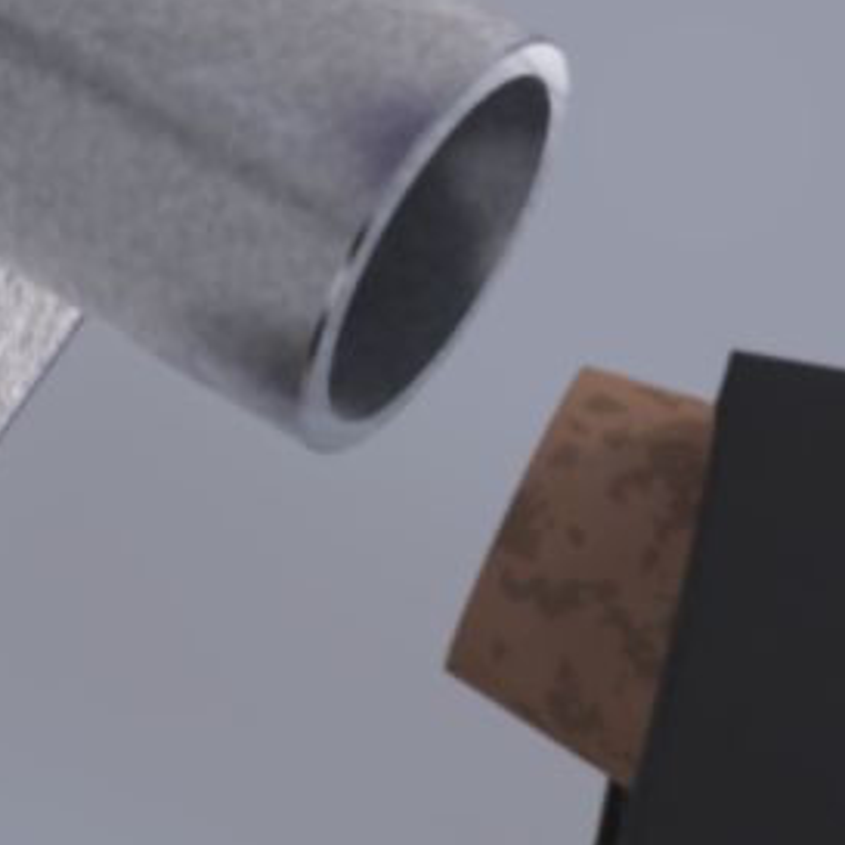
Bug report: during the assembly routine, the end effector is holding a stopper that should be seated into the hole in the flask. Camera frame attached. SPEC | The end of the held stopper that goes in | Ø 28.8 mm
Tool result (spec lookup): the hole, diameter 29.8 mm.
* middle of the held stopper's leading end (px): [516, 515]
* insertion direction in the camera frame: [-0.86, -0.46, 0.22]
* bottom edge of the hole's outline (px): [342, 421]
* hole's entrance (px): [444, 249]
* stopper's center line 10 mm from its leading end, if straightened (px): [635, 585]
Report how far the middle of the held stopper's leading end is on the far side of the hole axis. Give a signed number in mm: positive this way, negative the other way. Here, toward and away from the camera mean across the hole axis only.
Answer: -2
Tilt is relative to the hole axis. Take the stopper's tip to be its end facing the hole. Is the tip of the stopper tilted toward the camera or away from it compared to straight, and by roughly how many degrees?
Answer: Toward the camera, 8°
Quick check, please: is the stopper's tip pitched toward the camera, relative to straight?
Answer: Yes
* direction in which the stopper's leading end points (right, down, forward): [-0.91, -0.41, 0.06]
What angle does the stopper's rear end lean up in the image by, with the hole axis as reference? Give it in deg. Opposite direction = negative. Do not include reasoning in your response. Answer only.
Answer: 5
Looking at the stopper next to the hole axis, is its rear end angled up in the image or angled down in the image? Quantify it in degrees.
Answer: up, 5°
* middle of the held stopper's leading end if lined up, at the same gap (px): [620, 348]
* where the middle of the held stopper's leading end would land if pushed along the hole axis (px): [339, 410]
